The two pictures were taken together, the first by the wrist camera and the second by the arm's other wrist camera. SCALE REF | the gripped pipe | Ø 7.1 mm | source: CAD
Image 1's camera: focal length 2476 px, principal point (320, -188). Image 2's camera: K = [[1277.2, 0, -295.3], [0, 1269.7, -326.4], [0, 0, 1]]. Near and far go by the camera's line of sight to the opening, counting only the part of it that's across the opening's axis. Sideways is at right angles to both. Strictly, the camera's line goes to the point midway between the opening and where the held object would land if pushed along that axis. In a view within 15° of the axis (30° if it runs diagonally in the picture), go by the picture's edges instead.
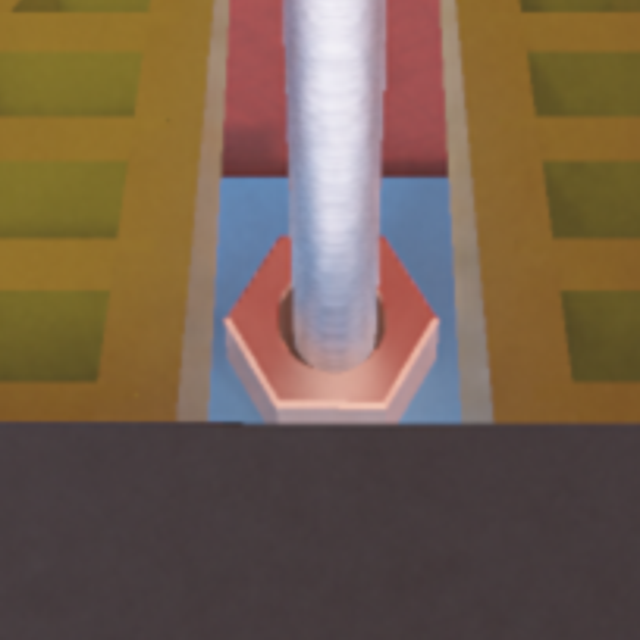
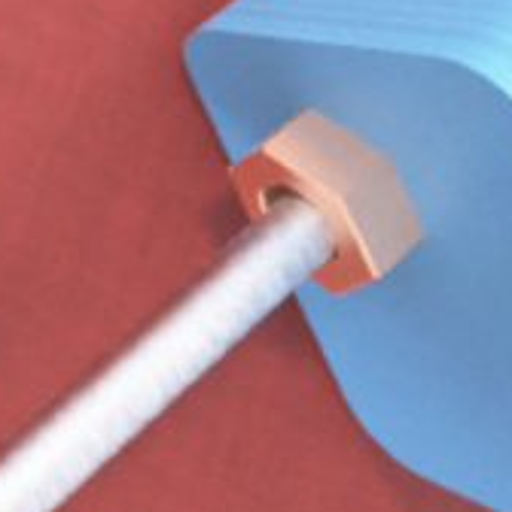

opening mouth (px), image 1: (331, 318)
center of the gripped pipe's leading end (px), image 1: (334, 334)
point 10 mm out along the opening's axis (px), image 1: (331, 268)
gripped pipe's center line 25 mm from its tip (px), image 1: (334, 203)
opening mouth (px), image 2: (297, 222)
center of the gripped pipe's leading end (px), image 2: (307, 224)
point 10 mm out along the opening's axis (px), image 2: (238, 275)
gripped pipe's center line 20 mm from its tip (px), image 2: (184, 334)
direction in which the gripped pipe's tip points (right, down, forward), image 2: [0.83, -0.40, 0.40]
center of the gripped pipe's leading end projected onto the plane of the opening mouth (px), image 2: (308, 223)
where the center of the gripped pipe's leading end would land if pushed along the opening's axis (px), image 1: (334, 335)

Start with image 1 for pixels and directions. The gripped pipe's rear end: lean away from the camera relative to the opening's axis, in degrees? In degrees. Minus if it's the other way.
0

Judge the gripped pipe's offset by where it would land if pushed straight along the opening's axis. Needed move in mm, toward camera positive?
-1.6 mm

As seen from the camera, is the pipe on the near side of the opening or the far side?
near

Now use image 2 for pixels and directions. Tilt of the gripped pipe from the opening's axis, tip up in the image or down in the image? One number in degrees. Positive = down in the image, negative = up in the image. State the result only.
0

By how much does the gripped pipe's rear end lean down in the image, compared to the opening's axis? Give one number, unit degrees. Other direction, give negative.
0
